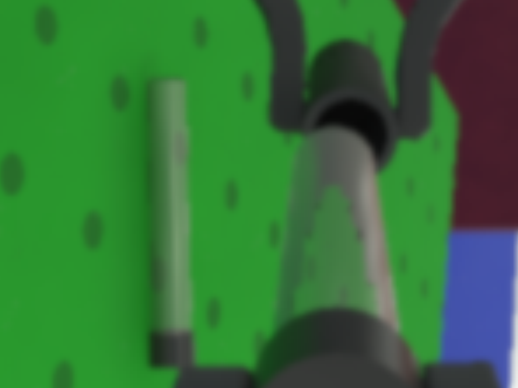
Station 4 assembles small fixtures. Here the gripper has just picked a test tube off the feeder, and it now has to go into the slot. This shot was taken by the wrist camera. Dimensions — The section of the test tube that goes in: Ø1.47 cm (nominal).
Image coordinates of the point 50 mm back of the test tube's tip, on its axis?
(334, 250)
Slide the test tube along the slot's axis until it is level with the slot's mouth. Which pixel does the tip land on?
(332, 136)
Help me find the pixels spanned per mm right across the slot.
5.0
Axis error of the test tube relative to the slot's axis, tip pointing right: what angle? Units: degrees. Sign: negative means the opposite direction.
0
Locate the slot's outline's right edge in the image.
(388, 135)
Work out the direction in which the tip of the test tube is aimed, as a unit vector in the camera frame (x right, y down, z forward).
[-0.01, -0.18, 0.98]
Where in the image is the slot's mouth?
(350, 135)
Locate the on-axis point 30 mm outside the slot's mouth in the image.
(353, 171)
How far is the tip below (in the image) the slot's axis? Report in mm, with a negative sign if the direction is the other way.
+0.2
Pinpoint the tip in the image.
(332, 166)
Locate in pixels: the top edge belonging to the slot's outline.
(350, 98)
